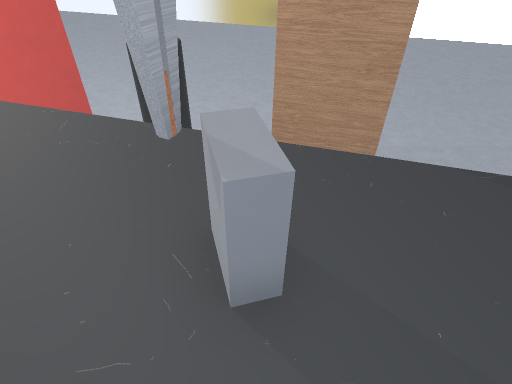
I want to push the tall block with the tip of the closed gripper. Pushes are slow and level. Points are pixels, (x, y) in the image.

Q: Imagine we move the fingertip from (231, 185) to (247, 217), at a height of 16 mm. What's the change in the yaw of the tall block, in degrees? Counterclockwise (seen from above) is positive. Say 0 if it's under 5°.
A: -6
